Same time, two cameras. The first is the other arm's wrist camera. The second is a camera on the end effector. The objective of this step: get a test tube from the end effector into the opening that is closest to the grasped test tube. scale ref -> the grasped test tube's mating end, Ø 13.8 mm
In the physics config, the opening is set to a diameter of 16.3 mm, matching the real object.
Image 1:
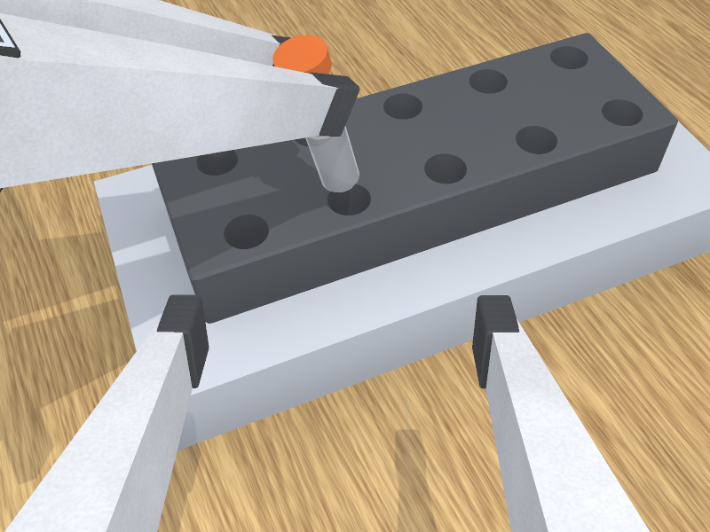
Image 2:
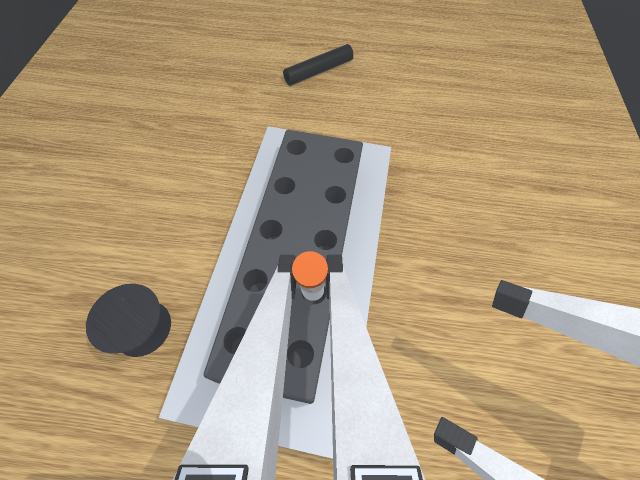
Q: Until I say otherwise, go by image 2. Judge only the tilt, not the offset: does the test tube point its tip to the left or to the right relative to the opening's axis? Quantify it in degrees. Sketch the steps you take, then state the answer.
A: Tip at (312, 289)
50 mm back along its center line: (310, 272)
If it were straight, that would be at (313, 255)
The difference has a component of 2.7 px to the left
At about 2.04 px/mm, that's 2.7 / 2.04 = 1.3 mm
Its back end leans asin(1.3 / 50) = 1° that way, so its tip points to the right
So: 1° right
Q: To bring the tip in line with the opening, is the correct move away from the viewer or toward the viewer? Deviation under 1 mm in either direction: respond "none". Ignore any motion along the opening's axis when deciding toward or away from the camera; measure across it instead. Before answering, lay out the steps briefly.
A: Image 2: tip at (312, 289), opening at (314, 292)
Image 1: tip at (340, 178), opening at (349, 199)
Let g be the gap along the axis, d the offset away from image 2's camera, and s the offset to the right in image 2
s ≈ -0.8 mm
In image 2 it looks 1.5 mm out along the axis: 0.33 g + 0.94 d = 1.5
In image 1 it looks 7.4 mm out along the axis: 0.68 g + 0.36 d - 0.64 s = 7.4
Solving: g = 11.4 mm, d = -2.4 mm
So: away
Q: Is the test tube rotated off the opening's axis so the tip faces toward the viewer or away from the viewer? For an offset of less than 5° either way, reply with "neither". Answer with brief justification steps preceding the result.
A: If it were straight, the test tube would be seen about 20° from end-on
It's seen about 10° from end-on
Its back end leans 20 - 10 = 10° toward the viewer, so its tip points away from the viewer
So: away
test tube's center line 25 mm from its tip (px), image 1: (325, 130)
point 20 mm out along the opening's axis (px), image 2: (314, 281)
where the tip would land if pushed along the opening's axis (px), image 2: (312, 295)
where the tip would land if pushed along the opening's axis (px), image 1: (342, 200)
